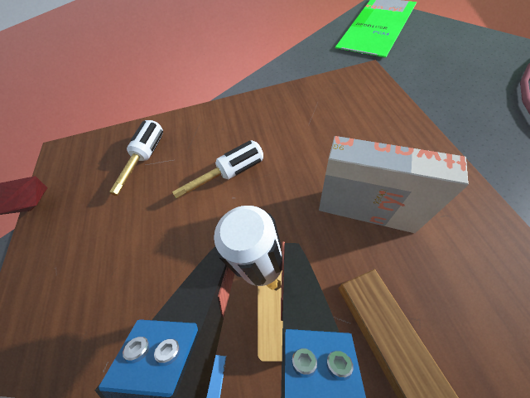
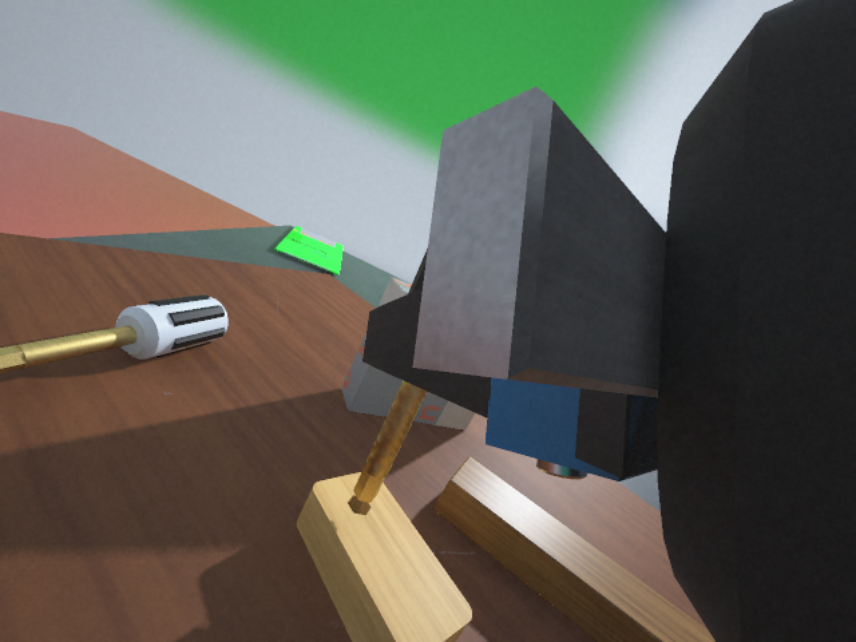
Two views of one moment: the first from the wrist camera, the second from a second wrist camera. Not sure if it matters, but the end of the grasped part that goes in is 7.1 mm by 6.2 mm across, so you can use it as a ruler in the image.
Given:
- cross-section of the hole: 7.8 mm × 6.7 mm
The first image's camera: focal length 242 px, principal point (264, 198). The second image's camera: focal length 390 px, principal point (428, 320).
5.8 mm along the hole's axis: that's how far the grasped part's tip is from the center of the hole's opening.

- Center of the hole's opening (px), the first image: (275, 284)
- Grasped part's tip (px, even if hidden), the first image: (272, 284)
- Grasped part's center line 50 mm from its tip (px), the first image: (259, 260)
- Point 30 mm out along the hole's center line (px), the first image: (272, 272)
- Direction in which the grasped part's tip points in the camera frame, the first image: [0.15, 0.51, 0.85]
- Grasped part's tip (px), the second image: (364, 494)
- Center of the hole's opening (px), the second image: (359, 505)
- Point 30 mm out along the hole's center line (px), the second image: (399, 426)
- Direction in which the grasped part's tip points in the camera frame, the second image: [-0.39, 0.87, 0.30]
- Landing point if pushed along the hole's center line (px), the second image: (356, 508)
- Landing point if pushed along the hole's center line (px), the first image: (273, 286)
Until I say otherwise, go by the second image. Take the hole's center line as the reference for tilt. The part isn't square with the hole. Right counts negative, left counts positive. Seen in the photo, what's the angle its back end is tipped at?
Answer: 2°
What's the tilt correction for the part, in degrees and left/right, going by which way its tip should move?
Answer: 2° left
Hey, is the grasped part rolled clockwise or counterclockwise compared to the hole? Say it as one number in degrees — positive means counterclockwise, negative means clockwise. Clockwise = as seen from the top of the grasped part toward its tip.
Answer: -4
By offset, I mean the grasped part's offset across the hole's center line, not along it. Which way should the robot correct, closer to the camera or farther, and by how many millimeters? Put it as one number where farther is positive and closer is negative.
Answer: +1.8 mm
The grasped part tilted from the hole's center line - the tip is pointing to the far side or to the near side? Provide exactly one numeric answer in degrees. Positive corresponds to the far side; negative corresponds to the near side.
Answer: 2
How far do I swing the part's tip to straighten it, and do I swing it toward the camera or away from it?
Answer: 2°, toward the camera
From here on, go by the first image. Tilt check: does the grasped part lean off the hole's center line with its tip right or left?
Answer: Right
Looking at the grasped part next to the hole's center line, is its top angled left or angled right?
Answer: Left
